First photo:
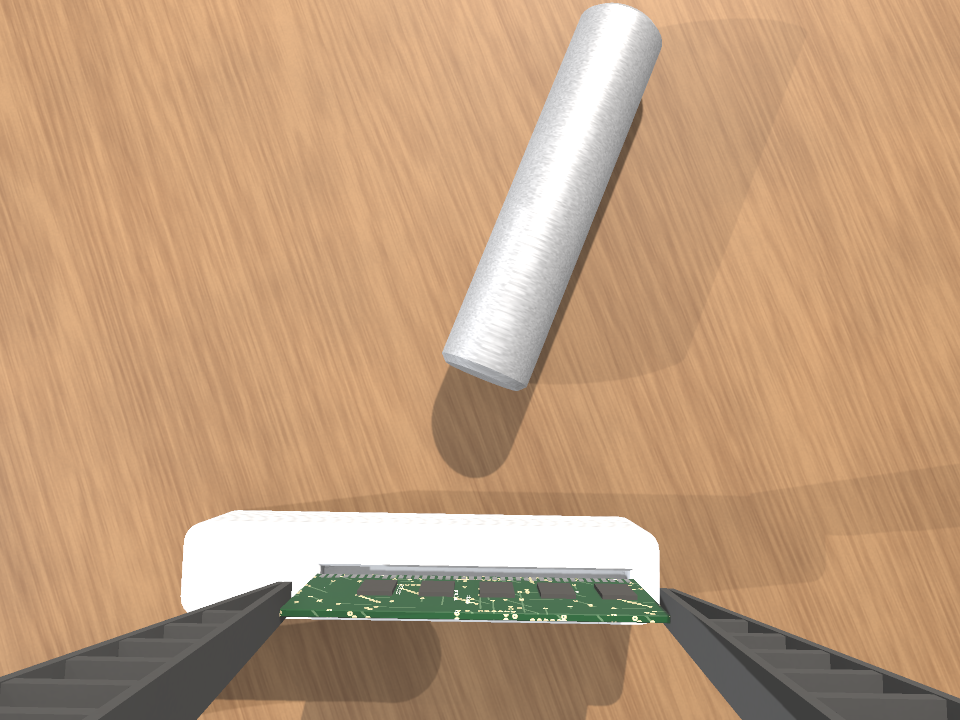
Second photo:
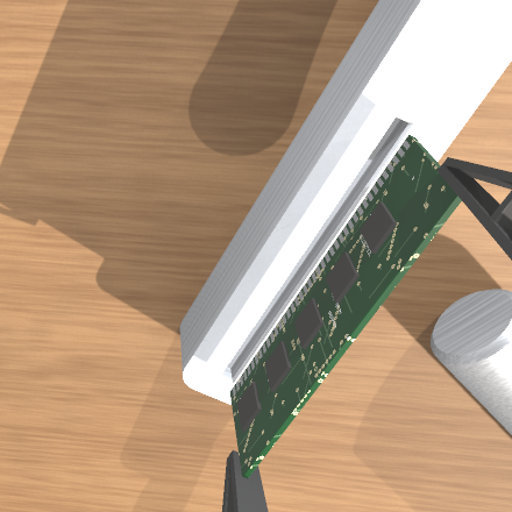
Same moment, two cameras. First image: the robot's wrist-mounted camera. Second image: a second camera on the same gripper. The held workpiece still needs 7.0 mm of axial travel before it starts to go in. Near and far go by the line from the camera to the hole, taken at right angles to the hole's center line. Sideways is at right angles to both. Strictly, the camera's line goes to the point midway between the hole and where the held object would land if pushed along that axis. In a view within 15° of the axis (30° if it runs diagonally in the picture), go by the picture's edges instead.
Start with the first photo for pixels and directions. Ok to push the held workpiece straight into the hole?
Yes. It's lined up and straight, so slide it straight in.
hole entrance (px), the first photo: (475, 575)
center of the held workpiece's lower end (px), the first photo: (475, 579)
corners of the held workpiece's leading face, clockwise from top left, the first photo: (324, 573), (626, 578), (626, 585), (324, 580)
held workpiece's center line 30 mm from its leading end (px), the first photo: (475, 612)
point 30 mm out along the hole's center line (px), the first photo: (475, 606)
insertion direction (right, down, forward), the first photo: [-0.01, 0.10, 1.00]
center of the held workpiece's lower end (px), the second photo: (313, 277)
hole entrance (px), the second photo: (306, 262)
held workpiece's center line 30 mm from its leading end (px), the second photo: (338, 345)
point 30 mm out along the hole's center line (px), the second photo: (329, 326)
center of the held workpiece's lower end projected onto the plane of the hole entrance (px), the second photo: (308, 263)
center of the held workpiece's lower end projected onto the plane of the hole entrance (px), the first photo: (475, 573)
